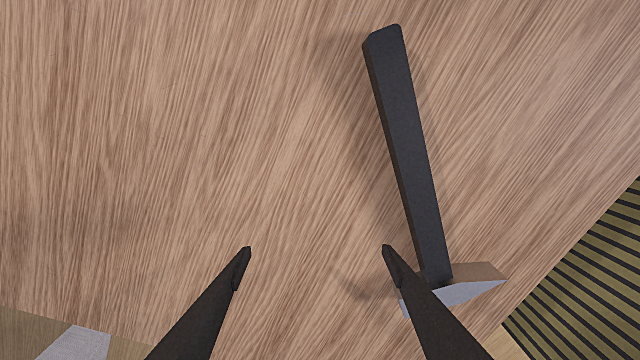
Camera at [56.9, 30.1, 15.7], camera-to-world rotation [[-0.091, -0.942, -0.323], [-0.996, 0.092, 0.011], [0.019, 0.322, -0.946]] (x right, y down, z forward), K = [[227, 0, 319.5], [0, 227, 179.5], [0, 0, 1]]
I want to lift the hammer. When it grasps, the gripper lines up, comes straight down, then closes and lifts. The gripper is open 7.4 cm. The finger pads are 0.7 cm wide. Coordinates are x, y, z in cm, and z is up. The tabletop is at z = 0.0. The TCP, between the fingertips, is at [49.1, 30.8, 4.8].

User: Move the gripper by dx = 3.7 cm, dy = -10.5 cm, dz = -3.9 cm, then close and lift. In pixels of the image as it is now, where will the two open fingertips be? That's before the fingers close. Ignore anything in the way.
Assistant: [411, 154] and [520, 154]

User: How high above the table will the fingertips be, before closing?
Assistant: 0.8 cm

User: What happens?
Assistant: A finger hits the hammer on the way in.

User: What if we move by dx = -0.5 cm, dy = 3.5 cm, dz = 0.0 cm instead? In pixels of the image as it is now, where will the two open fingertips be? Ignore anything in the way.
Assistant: [192, 263] and [320, 261]

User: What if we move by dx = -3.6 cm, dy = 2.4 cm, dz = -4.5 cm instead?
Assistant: [244, 256] and [336, 254]

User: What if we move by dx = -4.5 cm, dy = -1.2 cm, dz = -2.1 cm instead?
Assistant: [287, 283] and [390, 281]

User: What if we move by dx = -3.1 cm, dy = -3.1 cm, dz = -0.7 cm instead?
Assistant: [311, 280] and [427, 278]
